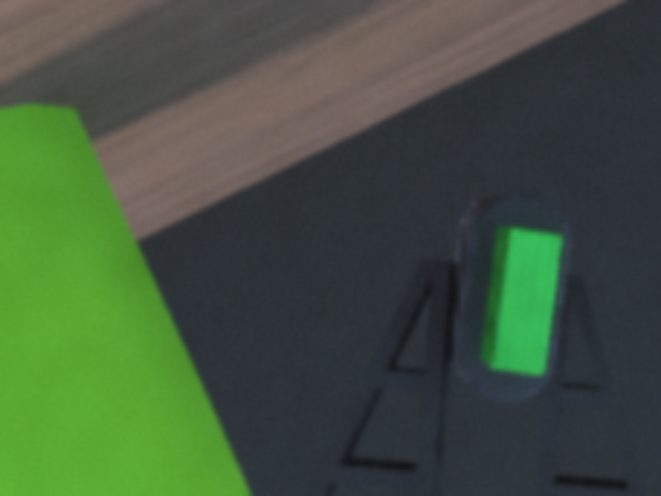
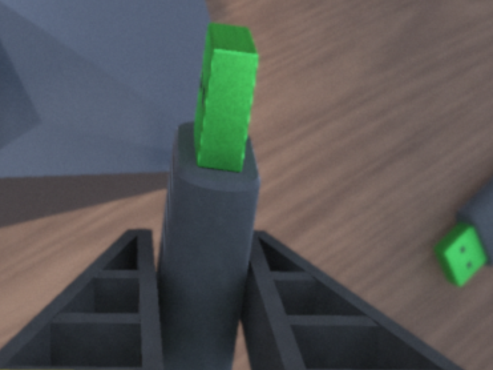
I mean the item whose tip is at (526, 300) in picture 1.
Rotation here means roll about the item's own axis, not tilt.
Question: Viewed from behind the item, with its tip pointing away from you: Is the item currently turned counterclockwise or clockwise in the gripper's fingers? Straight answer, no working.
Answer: counterclockwise

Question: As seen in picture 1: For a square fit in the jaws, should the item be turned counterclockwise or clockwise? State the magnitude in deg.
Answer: counterclockwise, 2.9 degrees

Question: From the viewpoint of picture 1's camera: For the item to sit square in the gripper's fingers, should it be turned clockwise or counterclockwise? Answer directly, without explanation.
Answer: counterclockwise
